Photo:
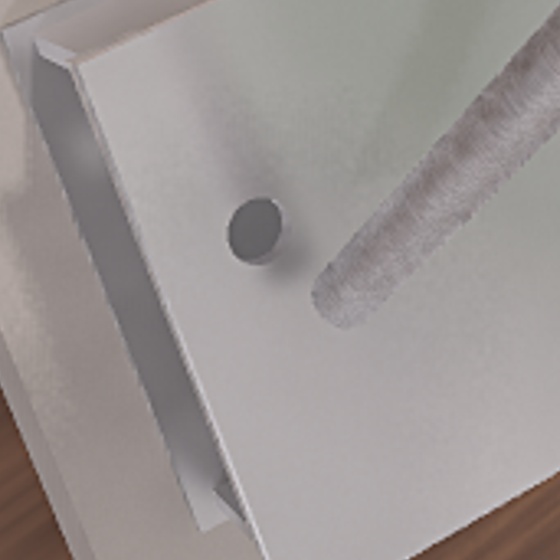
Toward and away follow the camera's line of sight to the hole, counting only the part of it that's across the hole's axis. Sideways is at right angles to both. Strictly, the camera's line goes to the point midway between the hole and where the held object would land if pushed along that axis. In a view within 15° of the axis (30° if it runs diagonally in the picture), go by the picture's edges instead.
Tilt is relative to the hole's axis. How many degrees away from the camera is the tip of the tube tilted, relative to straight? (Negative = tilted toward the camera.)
23°

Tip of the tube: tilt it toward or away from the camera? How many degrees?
Toward, 23°

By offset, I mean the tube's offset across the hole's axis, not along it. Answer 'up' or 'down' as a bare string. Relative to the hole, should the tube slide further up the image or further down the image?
up

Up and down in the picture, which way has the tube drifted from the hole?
Down

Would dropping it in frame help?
No

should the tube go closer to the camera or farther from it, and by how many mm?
closer to the camera, 9.5 mm

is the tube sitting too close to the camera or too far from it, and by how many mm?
too far from the camera, 9.5 mm

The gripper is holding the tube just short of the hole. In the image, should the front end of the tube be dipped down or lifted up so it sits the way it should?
up
